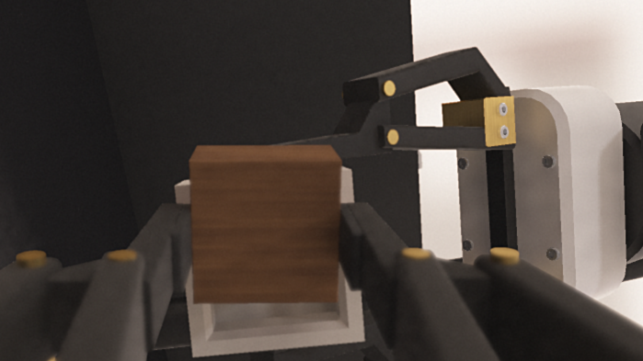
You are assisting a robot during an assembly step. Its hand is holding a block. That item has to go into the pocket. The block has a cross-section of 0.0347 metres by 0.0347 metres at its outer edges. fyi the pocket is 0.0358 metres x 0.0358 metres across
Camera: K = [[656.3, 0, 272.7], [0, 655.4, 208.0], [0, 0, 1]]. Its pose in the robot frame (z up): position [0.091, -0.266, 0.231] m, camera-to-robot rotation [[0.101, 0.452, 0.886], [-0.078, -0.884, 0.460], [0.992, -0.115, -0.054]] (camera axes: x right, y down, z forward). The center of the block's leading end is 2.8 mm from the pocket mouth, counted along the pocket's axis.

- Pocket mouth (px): (271, 264)
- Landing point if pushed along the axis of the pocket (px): (264, 208)
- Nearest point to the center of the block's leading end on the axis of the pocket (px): (271, 266)

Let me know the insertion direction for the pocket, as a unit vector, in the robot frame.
[0.83, 0.55, -0.06]

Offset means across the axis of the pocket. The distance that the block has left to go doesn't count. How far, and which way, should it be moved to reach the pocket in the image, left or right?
1.9 mm right

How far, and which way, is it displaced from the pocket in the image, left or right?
1.9 mm left
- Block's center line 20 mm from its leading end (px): (265, 230)

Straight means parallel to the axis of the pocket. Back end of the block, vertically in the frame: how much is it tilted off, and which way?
8°, down

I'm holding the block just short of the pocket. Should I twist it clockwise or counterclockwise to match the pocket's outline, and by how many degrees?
Counterclockwise, 5 degrees.

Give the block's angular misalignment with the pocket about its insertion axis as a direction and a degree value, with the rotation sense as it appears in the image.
clockwise 5 deg

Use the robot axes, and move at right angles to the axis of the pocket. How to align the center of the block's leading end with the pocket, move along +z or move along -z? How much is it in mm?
0.0 mm

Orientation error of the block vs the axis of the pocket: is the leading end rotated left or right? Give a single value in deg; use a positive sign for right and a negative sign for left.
-1

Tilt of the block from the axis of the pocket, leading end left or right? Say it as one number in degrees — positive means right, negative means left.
-1
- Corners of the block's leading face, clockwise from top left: (197, 145), (330, 145), (327, 270), (200, 271)

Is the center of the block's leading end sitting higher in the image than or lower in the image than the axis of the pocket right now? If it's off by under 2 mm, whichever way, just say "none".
Higher

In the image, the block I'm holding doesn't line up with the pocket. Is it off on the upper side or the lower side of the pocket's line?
upper

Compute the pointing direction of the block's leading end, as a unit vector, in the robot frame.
[0.74, 0.67, -0.05]
